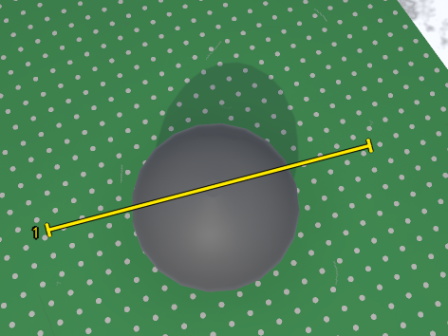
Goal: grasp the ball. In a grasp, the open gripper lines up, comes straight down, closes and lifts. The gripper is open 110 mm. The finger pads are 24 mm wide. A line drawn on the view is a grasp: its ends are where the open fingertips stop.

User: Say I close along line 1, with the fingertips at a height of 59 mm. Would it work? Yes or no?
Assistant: No
